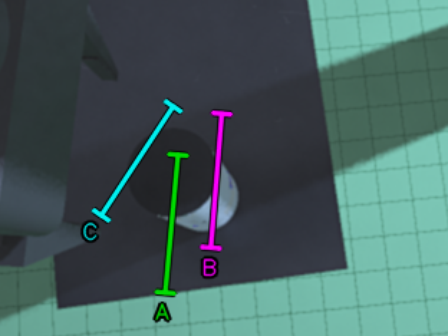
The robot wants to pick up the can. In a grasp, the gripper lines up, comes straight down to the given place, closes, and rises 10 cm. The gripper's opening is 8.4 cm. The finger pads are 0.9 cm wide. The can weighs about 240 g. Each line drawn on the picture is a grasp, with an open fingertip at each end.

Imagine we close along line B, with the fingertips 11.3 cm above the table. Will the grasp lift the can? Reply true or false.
false
